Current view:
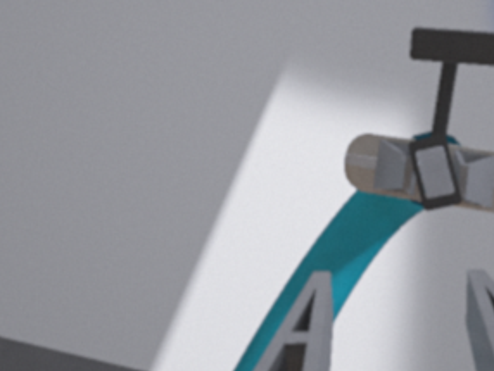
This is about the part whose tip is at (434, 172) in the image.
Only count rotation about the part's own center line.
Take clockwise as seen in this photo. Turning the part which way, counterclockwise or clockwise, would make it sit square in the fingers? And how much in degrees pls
21° clockwise
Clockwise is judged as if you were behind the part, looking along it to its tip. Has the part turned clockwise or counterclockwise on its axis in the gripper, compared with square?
Clockwise
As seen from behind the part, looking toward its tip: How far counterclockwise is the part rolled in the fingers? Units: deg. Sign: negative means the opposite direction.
-21
